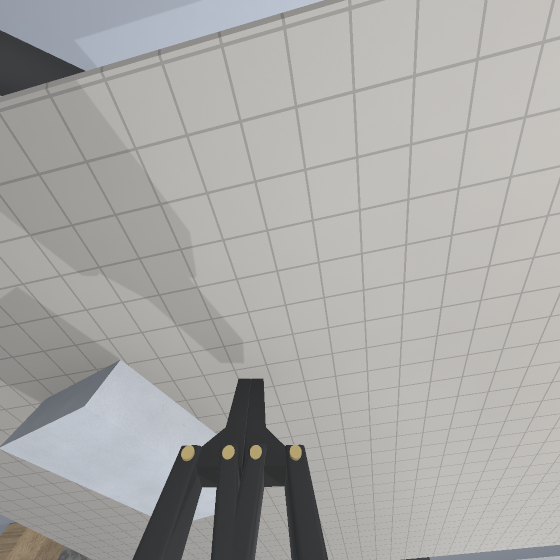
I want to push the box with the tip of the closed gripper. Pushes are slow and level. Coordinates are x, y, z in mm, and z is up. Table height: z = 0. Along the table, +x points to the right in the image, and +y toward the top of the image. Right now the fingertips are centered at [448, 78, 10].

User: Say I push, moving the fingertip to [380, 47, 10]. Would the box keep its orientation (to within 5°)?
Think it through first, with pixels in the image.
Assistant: The push goes from [251, 389] to [140, 425].
In the image, it goes mostly left.
The center of mass is at [150, 455]. Projected to the push's height, it's at [153, 449].
The push's line passes above the center of mass.
Pushing left, above the center of mass, turns it counterclockwise.
Answer: No.

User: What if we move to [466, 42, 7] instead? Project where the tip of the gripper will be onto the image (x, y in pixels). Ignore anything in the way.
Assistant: [285, 422]
